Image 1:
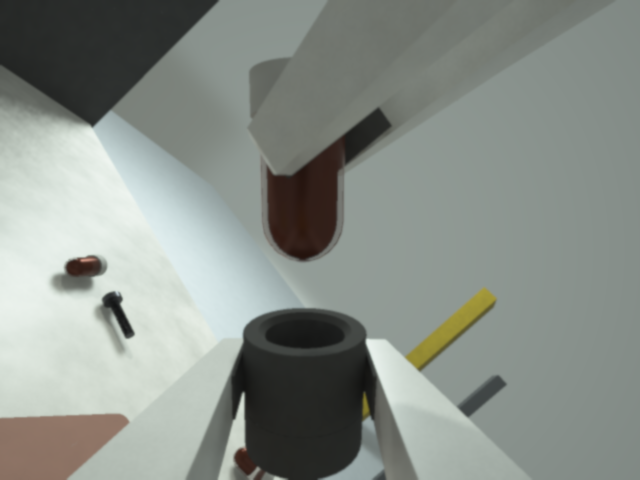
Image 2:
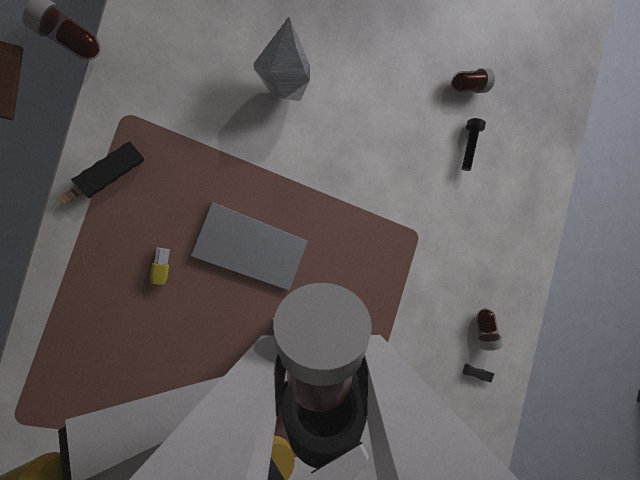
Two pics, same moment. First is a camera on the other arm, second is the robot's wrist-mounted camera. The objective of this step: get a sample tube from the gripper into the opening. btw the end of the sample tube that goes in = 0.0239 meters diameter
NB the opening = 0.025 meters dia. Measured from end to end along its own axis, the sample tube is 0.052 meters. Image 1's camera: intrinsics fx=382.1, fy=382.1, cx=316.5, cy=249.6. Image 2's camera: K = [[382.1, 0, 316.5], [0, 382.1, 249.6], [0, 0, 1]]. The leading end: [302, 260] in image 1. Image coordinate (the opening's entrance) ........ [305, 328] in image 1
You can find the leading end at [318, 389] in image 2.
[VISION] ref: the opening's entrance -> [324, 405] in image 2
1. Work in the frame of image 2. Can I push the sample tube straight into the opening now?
Not yet. Swing the sample tube's rear end 2° toward the camera, pivoting on its leading end. Shift the sample tube 2.3 mm right. Then guide it straight in.
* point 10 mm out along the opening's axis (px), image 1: [305, 297]
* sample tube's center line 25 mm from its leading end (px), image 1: [302, 174]
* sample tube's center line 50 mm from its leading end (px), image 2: [322, 325]
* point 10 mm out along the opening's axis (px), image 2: [324, 398]
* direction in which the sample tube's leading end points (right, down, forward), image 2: [-0.02, 0.65, 0.76]
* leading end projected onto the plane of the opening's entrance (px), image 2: [319, 405]
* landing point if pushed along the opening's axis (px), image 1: [302, 330]
